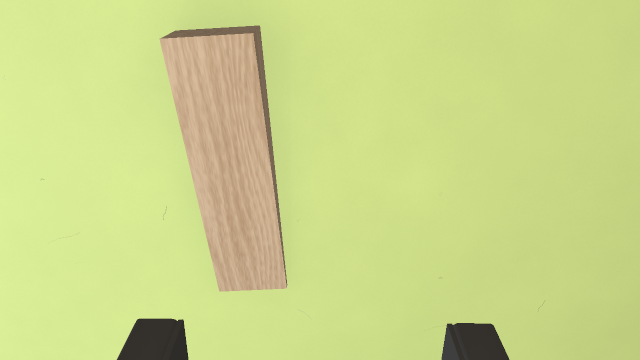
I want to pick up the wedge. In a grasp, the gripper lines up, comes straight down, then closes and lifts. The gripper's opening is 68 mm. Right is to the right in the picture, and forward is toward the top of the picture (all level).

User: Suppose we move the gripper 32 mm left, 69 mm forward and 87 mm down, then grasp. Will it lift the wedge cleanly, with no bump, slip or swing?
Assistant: Yes

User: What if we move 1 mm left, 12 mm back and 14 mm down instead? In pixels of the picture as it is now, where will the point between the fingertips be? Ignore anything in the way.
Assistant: (311, 341)

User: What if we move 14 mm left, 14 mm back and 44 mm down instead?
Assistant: (279, 287)

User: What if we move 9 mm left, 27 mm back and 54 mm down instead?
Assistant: (293, 299)
